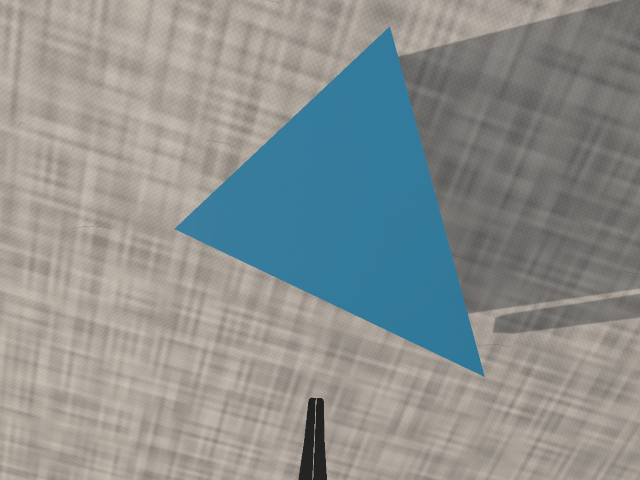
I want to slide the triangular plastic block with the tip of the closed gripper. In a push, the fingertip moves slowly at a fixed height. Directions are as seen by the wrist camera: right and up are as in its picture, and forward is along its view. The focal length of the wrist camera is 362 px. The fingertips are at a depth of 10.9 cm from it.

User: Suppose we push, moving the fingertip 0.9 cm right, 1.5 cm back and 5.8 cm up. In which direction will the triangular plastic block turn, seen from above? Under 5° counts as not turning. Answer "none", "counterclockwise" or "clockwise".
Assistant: none

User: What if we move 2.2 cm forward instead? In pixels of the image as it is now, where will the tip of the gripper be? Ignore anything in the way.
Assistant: (316, 378)

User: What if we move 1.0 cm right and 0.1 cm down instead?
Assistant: (349, 409)
